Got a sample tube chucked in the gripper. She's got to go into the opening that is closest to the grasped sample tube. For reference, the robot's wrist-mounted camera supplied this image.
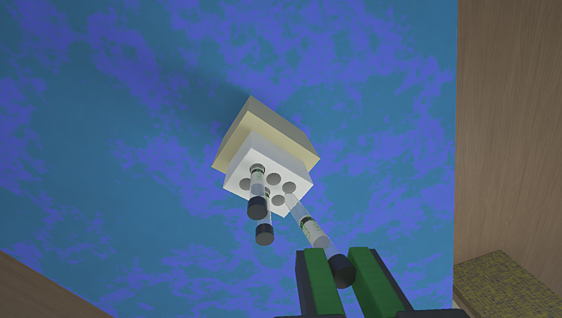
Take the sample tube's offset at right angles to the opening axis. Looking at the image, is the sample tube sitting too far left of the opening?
Yes
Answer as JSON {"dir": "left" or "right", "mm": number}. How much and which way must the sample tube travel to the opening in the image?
{"dir": "right", "mm": 3.2}
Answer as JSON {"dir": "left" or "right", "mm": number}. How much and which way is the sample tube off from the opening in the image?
{"dir": "left", "mm": 3.2}
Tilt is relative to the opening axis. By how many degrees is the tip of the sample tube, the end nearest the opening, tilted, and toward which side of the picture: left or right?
12° to the left
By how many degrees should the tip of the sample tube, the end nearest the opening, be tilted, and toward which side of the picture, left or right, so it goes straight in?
12° to the right
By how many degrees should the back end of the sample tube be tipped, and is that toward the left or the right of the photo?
12°, toward the left.
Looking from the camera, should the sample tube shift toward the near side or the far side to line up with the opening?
Near side
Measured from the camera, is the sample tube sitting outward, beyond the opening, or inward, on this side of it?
Outward
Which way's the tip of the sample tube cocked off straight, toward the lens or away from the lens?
Away
